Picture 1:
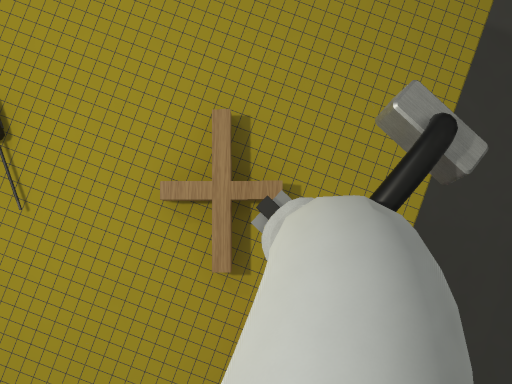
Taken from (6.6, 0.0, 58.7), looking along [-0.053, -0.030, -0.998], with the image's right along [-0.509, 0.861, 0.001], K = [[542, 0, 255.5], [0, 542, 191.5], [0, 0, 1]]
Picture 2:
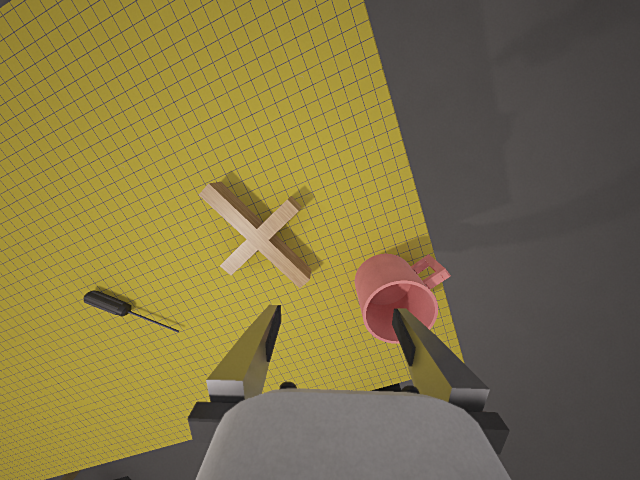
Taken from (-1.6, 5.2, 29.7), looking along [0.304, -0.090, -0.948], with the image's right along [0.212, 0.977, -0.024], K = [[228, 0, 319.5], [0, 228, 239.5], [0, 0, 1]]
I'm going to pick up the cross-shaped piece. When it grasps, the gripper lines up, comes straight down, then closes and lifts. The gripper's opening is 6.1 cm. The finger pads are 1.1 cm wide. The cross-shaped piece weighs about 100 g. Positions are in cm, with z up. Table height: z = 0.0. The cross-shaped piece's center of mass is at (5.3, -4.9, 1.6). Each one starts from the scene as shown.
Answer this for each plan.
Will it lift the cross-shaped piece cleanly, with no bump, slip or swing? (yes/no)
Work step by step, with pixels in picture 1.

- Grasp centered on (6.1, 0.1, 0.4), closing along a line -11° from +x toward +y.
Open fingertips: (239, 242) and (277, 200)
Their height above the table: 0.4 cm
Way in: a finger hits the cross-shaped piece at (275, 194).
Answer: no

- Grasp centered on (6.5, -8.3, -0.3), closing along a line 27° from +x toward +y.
Open fingertips: (188, 213) and (192, 158)
Their height above the table: -0.3 cm
Way in: a finger hits the table at (192, 215).
Answer: no

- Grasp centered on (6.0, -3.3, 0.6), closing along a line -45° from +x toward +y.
Open fingertips: (204, 211) and (259, 197)
Their height above the table: 0.6 cm
Way in: a finger hits the cross-shaped piece at (259, 191).
Answer: no
